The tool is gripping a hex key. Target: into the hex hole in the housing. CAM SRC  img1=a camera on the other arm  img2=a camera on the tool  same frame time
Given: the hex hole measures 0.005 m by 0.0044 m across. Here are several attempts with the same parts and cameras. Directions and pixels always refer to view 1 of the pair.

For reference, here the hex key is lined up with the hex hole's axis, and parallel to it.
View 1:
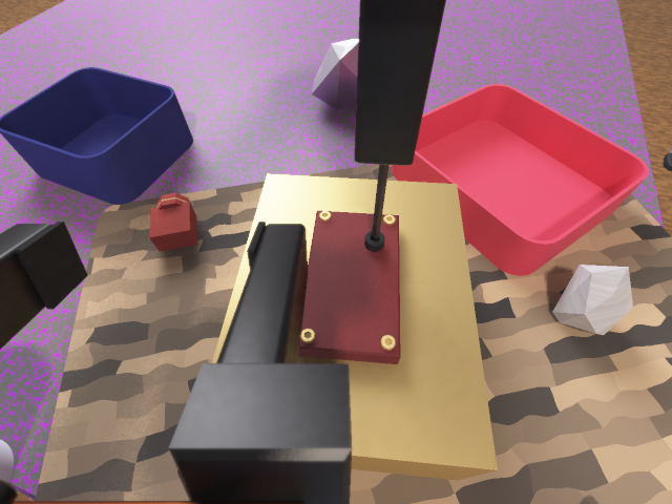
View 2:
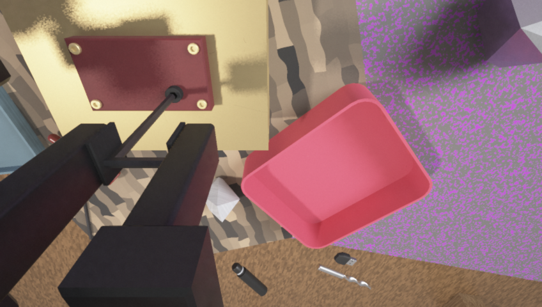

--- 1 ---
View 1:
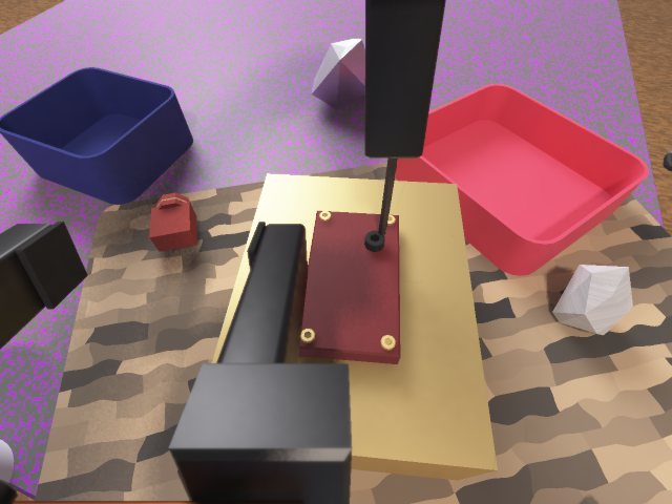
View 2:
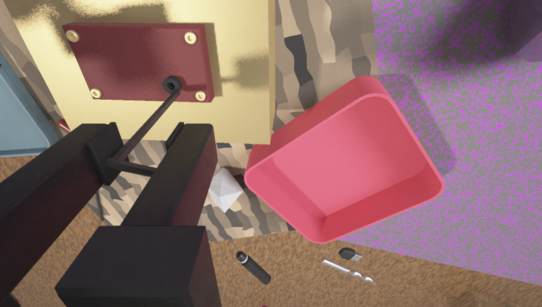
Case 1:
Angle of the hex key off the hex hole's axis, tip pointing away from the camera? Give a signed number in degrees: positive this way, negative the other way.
-1
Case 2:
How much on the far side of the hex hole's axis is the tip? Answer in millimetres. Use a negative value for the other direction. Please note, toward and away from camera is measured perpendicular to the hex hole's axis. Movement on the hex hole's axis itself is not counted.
3.8
